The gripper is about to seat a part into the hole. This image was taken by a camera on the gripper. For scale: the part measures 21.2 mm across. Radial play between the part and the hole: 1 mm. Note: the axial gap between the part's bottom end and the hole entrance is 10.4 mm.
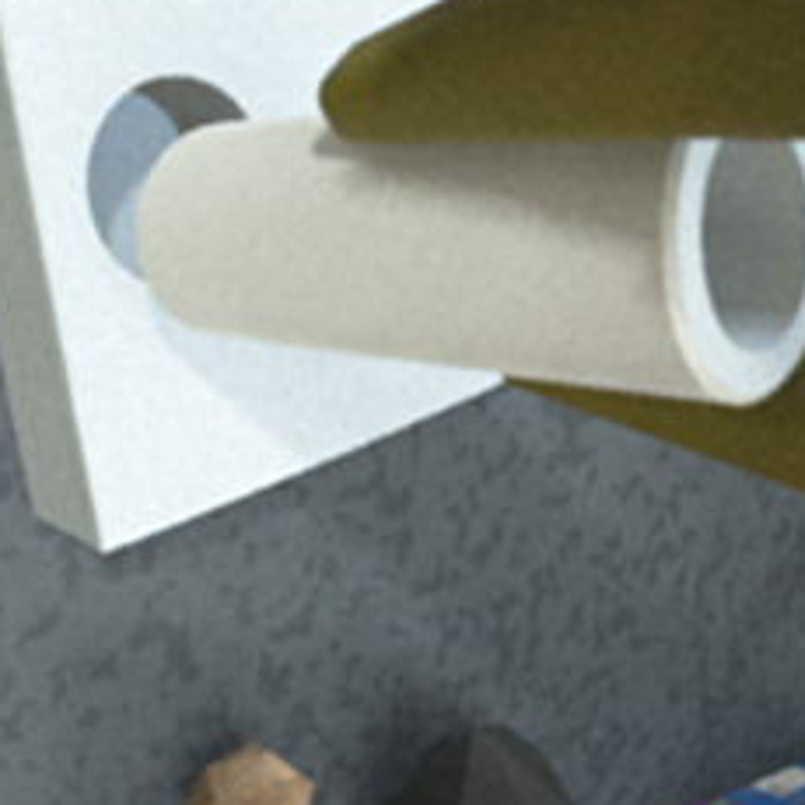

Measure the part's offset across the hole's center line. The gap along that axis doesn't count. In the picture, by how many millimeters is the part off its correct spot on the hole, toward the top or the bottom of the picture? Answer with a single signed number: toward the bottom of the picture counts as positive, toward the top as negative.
+5.0 mm
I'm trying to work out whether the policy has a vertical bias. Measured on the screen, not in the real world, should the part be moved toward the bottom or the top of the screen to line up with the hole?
Top
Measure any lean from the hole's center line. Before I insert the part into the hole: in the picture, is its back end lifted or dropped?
Lifted
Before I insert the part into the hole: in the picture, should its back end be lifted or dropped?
Dropped
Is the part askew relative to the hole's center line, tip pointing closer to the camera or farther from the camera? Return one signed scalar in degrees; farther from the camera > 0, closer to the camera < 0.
0
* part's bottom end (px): (227, 231)
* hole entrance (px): (181, 182)
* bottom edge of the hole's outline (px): (179, 289)
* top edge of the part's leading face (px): (227, 124)
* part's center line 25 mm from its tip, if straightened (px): (399, 239)
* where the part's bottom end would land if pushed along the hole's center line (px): (172, 228)
